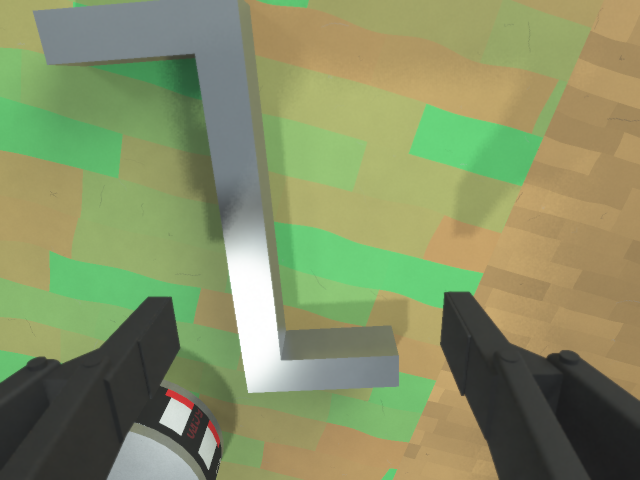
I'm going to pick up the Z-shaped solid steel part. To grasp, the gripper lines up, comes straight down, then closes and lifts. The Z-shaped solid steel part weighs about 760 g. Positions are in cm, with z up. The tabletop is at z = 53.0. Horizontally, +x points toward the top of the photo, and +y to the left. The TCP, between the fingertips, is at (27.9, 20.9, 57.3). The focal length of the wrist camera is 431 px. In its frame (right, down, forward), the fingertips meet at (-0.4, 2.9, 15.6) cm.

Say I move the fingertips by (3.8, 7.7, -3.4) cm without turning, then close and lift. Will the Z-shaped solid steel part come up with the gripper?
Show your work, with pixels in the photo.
Open fingertips: (6, 197) and (238, 191)
Their height above the table: 0.9 cm
Way in: a finger hits the Z-shaped solid steel part at (228, 173).
Answer: No.

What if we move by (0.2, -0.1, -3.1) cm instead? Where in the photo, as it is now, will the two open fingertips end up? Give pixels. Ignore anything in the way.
(202, 281) and (427, 277)

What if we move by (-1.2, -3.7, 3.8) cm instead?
(265, 428) and (601, 426)

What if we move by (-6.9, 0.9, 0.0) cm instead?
(174, 464) and (403, 463)

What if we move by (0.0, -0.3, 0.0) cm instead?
(183, 322) and (449, 318)

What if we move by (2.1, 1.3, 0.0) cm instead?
(133, 269) and (411, 263)

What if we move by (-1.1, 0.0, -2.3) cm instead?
(197, 315) and (425, 312)
